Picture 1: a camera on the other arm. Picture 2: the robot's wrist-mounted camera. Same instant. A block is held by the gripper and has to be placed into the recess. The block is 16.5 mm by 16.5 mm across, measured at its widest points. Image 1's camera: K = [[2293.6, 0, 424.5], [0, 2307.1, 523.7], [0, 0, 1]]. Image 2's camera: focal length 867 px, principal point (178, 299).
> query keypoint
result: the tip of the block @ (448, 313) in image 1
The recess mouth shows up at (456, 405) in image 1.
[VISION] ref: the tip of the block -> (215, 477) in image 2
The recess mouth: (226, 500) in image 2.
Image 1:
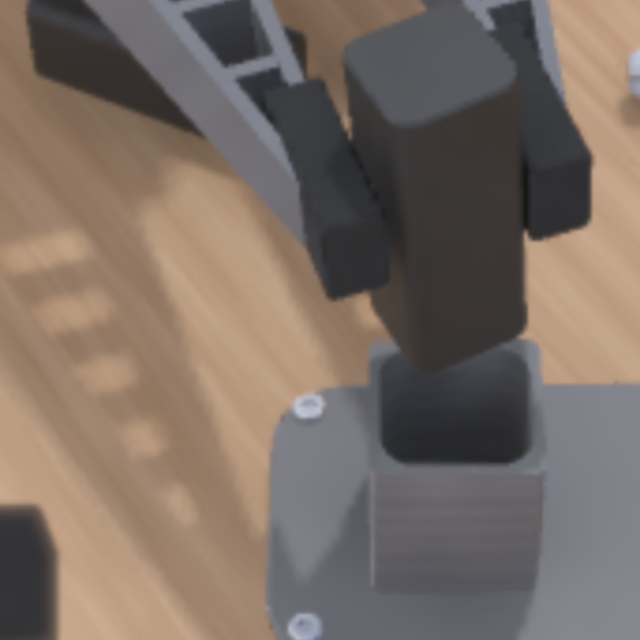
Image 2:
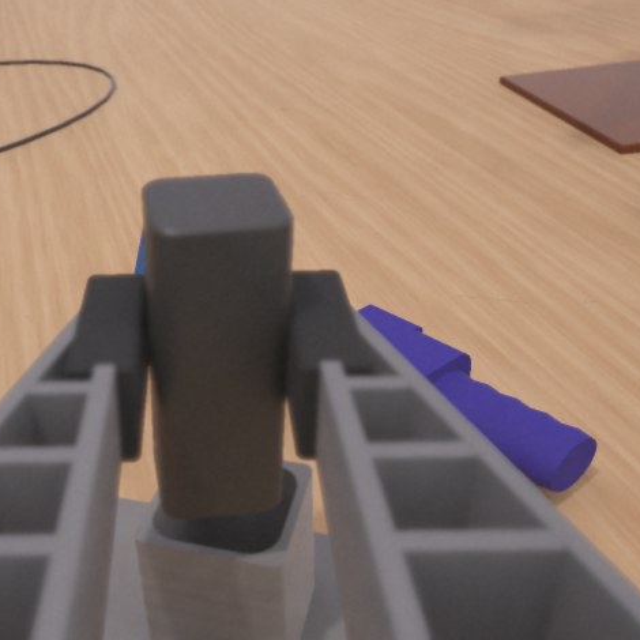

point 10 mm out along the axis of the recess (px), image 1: (457, 353)
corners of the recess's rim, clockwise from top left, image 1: (379, 348), (529, 347), (535, 464), (379, 466)
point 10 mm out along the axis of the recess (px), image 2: (221, 449)
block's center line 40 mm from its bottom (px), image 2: (214, 217)
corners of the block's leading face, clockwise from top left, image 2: (154, 447), (258, 437), (282, 509), (166, 521)
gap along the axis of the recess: 10.3 mm
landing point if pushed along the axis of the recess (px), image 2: (219, 531)
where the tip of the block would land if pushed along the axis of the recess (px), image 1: (447, 367)
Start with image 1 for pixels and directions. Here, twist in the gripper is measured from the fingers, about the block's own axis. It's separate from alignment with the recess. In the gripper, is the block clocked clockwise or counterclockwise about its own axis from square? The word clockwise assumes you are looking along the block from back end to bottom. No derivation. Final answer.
counterclockwise
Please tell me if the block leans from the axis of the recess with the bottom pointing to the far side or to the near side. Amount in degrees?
far side, 0.9 degrees
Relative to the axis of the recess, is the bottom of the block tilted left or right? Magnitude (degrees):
right, 3.7 degrees
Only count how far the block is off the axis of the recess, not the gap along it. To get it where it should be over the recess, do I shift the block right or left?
right
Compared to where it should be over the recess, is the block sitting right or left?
left
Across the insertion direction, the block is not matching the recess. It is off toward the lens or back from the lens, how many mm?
Back from the lens, 6.5 mm.
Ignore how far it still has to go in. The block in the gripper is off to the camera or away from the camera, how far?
Away from the camera, 6.5 mm.
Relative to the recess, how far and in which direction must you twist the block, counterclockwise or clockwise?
Twist it 26.3° clockwise.
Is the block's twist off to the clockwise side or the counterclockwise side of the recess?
counterclockwise
